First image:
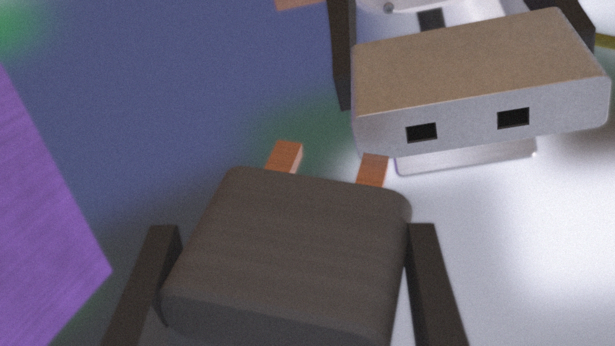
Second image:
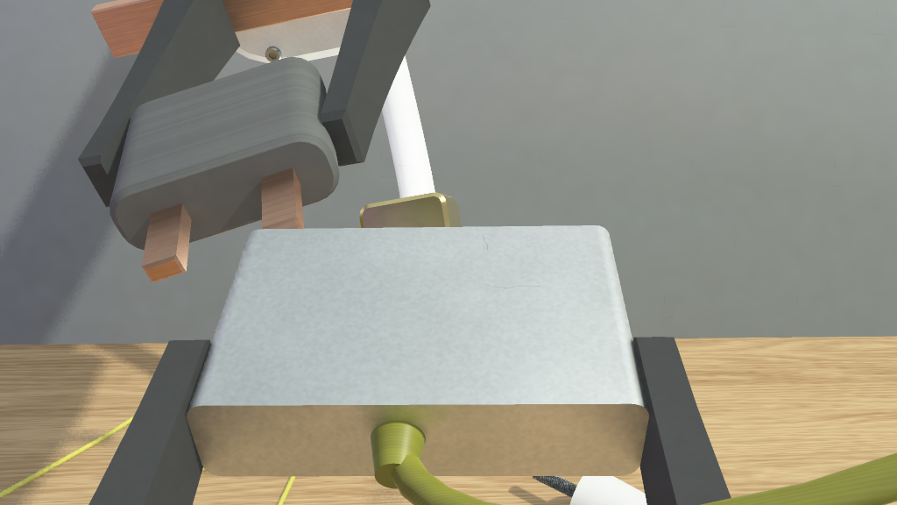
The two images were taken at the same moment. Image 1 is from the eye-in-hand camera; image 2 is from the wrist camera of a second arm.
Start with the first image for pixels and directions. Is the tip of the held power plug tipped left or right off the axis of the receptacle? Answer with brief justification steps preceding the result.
Tip at x=332, y=153
50 mm back along its center line: x=274, y=316
If it were straight, that would be at x=328, y=317
The difference has a component of 54.2 px left
At about 5.29 px/mm, that's 54.2 / 5.29 = 10.2 mm
Its tail end leans asin(10.2 / 50) = 12° that way, so its tip points right
Answer: Right

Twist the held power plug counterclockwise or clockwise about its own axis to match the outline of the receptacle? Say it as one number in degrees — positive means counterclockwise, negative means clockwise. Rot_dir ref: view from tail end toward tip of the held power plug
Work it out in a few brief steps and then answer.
Across its tip, its midline runs from x=278, y=145 to x=388, y=161
Matched to the receptacle, that would run from x=280, y=154 to x=388, y=151
So it's rolled about 13° clockwise
Answer: +13

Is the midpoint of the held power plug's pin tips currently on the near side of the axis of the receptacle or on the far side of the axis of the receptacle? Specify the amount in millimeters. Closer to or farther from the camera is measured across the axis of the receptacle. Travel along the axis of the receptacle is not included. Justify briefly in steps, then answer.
Tip at x=332, y=153, receptacle at x=466, y=125
Gap along the axis ≈ 3.0 mm
Pushed straight in, it lands at x=333, y=146
Its miss has a component of 2.1 px to the far side
Scale that way ≈ 3.25 px/mm
Offset = 2.1 / 3.25 = 0.6 mm
Answer: Far side, 0.6 mm

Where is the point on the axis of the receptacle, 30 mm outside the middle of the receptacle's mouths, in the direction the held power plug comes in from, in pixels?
x=491, y=208

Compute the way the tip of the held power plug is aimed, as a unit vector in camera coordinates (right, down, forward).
[0.25, -0.64, 0.73]

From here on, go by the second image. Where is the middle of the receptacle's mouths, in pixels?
x=413, y=258

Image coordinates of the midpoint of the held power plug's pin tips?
x=223, y=251

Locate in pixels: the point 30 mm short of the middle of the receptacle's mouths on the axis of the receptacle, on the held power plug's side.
x=421, y=164

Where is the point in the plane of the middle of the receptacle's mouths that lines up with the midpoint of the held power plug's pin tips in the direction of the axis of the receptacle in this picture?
x=219, y=262
